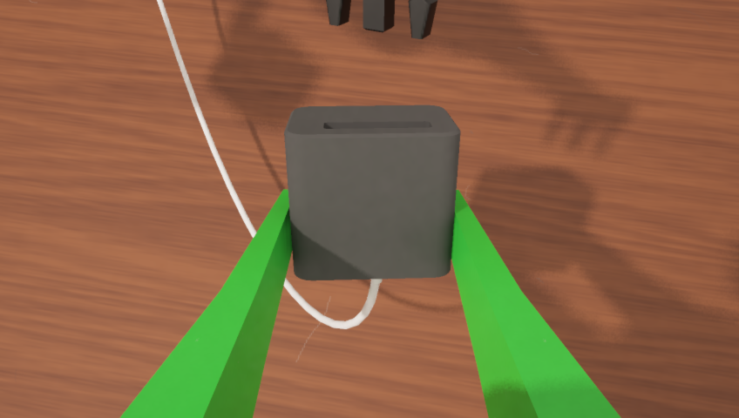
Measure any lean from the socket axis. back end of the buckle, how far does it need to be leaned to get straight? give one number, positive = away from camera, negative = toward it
+9°
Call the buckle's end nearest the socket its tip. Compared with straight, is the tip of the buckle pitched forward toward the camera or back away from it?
The tip is pitched back away from the camera.
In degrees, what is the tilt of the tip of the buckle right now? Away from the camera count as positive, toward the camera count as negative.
+9°
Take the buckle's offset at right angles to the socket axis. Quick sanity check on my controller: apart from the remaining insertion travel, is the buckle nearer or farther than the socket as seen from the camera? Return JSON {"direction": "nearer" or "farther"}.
{"direction": "nearer"}
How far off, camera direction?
4.1 mm too close to the camera.
